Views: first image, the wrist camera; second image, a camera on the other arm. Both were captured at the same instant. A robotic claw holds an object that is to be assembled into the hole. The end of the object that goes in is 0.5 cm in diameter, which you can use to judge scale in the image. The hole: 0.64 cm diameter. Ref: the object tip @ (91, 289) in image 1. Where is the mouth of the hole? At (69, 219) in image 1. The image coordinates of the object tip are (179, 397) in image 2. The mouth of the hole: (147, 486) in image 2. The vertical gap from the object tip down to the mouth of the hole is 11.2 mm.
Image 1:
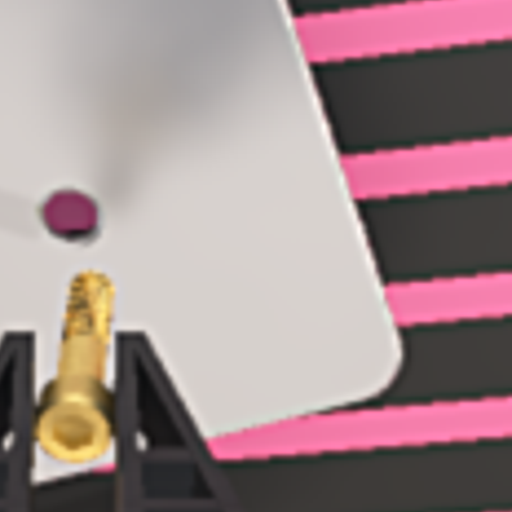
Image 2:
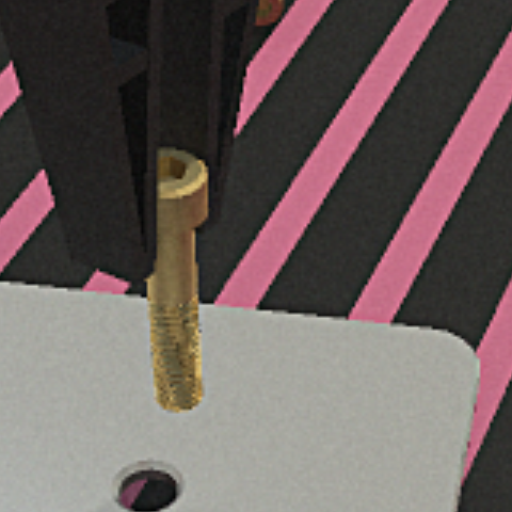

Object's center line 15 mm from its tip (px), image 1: (82, 362)
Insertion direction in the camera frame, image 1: [0.11, -0.53, 0.84]
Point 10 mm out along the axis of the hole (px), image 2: (139, 419)
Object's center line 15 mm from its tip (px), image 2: (171, 280)
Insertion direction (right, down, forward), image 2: [0.03, 0.69, 0.72]
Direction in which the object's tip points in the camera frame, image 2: [0.00, 0.71, 0.70]
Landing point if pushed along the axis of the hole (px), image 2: (186, 472)
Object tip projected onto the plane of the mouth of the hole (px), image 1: (102, 241)
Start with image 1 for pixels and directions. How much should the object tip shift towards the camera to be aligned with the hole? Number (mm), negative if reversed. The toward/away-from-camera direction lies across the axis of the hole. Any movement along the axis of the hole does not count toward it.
1.6
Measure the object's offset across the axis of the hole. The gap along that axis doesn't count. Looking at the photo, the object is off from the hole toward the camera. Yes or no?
No
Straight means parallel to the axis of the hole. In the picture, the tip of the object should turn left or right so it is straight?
right
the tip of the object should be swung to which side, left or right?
right
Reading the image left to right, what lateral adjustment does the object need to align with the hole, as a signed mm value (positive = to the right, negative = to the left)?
-4.2 mm
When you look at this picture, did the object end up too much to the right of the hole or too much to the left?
right
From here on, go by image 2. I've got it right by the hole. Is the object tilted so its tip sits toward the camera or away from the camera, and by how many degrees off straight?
Tip toward the camera, 2°
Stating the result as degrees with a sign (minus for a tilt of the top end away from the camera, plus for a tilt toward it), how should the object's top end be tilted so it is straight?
+2°
